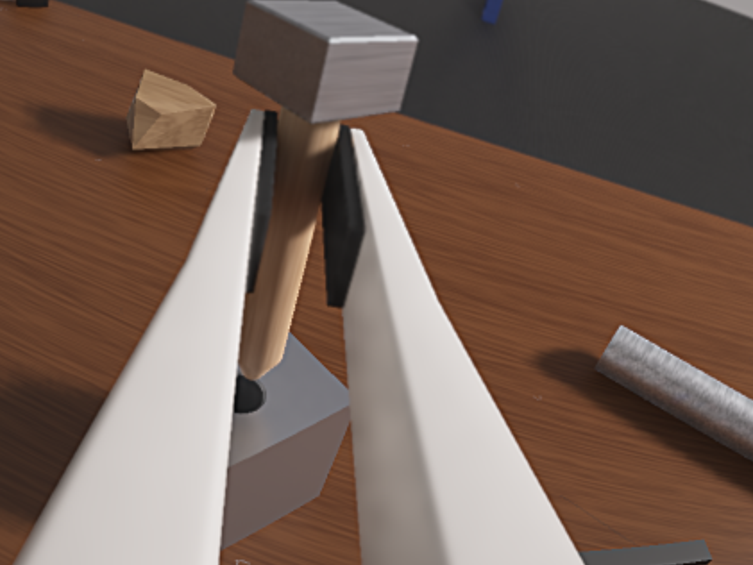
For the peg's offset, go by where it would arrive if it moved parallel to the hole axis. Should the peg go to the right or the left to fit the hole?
It should go to the left.
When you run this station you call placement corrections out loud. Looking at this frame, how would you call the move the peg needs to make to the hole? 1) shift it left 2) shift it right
1
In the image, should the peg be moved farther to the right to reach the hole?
No
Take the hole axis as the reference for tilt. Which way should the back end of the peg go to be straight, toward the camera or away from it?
Toward the camera, by 7°.
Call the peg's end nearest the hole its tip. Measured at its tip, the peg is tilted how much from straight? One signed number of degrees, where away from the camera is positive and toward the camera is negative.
-7°
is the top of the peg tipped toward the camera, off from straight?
no
